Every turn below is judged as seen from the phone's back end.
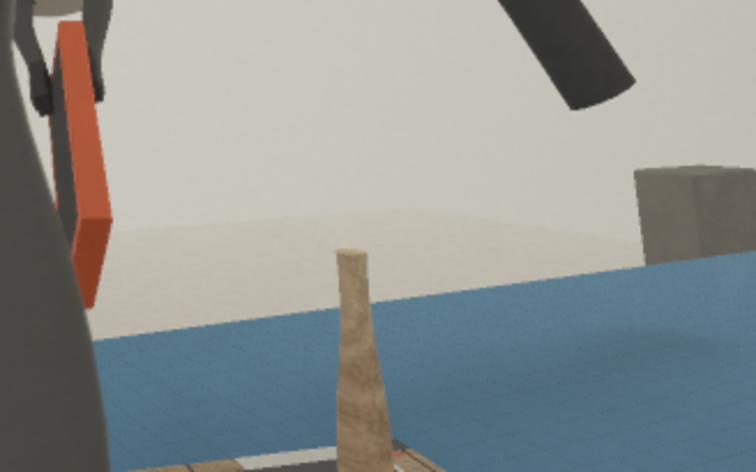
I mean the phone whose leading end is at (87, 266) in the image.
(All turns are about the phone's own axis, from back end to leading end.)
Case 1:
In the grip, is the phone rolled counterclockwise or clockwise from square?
counterclockwise
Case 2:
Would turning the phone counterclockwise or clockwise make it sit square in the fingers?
clockwise
